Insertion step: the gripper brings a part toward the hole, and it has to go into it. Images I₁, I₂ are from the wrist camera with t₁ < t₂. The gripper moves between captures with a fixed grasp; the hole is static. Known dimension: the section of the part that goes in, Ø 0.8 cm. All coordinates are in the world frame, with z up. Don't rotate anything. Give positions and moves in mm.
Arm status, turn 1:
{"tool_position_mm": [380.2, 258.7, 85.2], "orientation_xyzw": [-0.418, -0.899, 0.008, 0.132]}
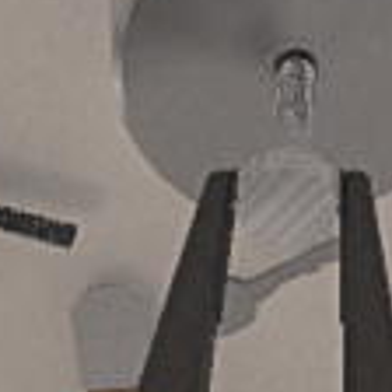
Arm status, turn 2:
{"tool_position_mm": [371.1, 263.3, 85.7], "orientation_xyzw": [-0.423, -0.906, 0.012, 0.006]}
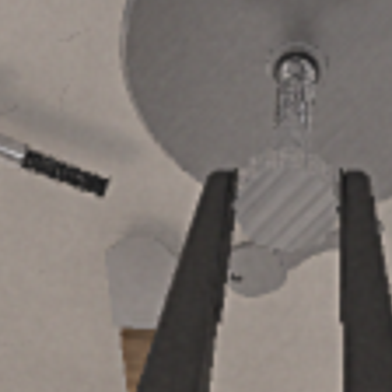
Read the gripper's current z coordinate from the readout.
85.7 mm
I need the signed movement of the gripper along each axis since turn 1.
[-9.1, 4.6, 0.5]
